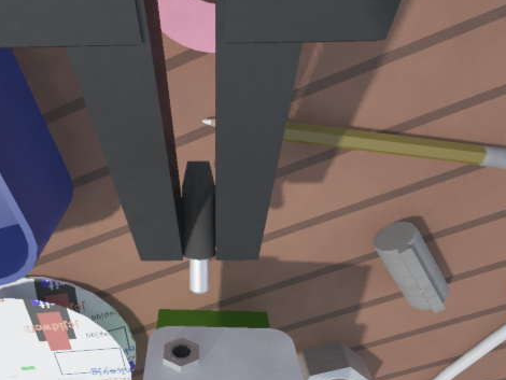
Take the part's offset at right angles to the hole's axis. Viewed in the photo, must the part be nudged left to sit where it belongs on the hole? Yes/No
Yes
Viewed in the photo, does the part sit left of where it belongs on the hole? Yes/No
No
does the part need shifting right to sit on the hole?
no
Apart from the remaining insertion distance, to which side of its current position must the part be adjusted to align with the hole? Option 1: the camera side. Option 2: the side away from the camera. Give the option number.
1
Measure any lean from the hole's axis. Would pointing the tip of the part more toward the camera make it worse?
Yes
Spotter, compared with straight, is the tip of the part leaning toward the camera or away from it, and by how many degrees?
Toward the camera, 17°
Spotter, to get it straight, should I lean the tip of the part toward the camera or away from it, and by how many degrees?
Away from the camera, 17°
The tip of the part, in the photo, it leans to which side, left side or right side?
right
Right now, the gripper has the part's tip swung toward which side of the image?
Right
